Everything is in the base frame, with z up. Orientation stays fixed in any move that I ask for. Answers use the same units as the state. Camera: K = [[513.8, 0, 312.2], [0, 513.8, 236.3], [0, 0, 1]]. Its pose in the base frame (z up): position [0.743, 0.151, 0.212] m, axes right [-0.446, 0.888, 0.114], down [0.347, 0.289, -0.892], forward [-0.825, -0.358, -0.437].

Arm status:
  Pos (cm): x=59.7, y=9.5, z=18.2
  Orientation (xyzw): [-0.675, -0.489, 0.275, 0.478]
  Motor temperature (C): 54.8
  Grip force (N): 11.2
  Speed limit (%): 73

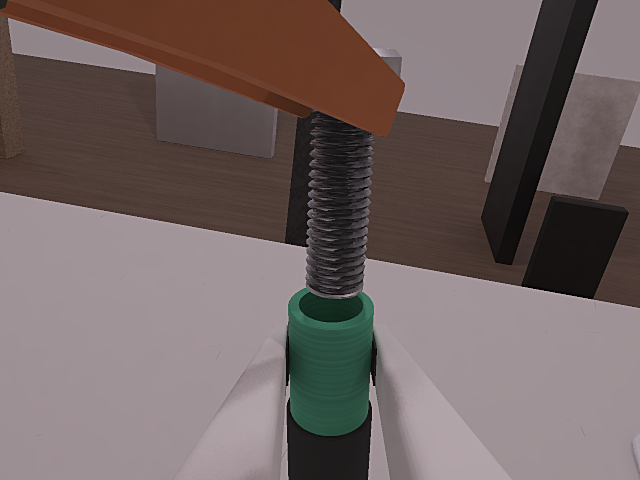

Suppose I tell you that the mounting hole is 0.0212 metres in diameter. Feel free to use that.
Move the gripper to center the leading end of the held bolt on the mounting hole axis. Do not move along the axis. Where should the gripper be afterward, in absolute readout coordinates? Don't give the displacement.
x=60.2, y=9.6, z=18.2
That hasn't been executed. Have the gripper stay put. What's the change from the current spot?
x=0.0, y=0.0, z=0.0
